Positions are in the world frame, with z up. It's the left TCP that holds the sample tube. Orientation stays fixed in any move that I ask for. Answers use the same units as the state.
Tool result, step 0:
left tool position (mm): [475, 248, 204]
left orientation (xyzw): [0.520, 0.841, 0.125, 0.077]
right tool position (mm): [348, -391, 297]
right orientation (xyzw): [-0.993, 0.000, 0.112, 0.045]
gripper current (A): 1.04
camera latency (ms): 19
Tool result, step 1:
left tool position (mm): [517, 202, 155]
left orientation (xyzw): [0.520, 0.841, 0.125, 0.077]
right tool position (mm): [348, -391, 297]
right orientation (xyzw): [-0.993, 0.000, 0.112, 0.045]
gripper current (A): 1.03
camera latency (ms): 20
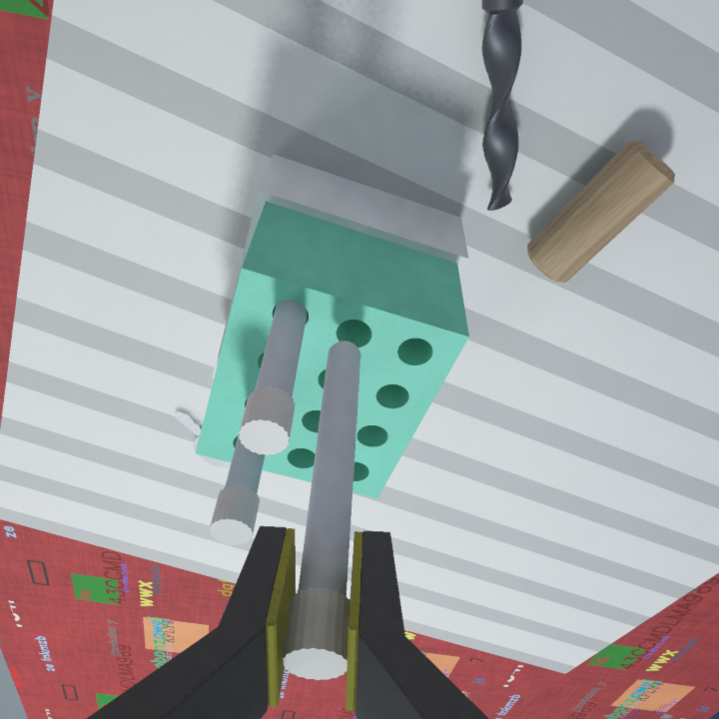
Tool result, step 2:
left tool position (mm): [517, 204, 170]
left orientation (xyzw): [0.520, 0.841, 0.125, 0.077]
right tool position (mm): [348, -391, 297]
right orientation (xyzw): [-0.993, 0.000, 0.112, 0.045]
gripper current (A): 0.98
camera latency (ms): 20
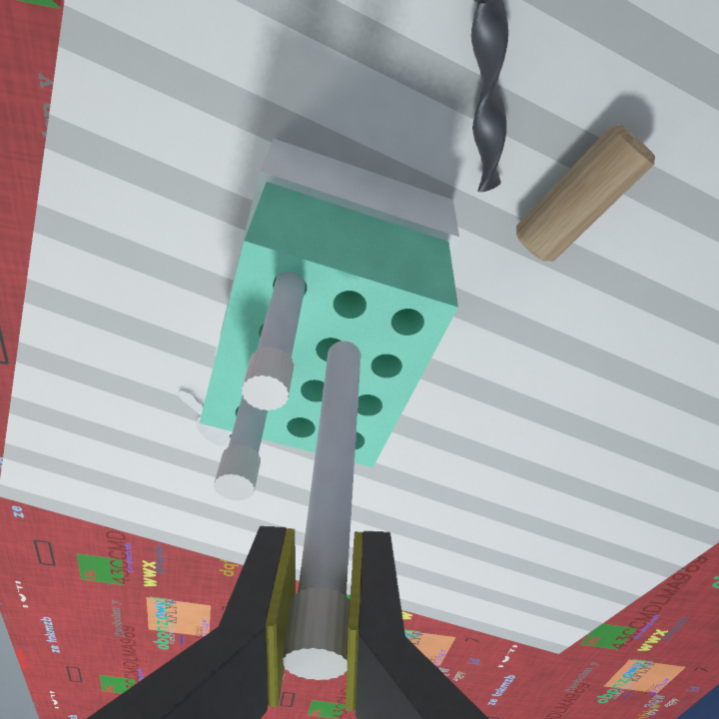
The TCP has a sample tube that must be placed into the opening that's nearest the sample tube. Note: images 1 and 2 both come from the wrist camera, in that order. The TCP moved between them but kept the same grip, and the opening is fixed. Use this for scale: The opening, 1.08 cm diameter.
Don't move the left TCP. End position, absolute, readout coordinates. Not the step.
[517, 204, 170]
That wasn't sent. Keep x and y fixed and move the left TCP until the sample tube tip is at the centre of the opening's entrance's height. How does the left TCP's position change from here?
[0, 0, -25]
